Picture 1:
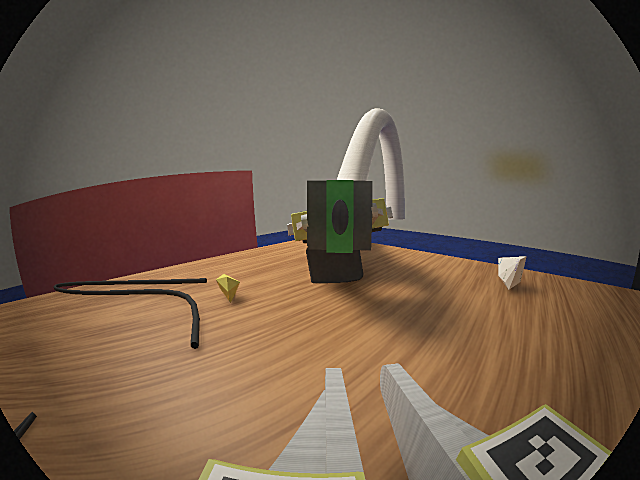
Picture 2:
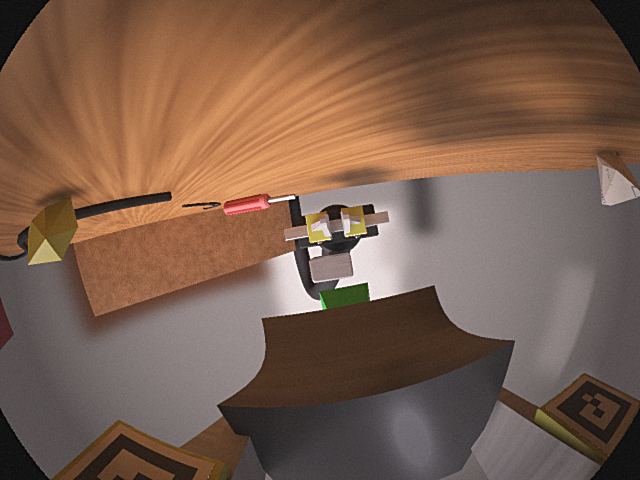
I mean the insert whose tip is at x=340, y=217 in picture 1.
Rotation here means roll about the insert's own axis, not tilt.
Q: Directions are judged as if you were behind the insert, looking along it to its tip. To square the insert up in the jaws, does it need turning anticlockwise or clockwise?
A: Clockwise
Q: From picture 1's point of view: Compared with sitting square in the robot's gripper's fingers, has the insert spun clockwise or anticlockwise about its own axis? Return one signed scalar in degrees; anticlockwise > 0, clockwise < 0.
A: -10
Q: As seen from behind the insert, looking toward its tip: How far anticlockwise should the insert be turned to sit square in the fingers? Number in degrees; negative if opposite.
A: -10
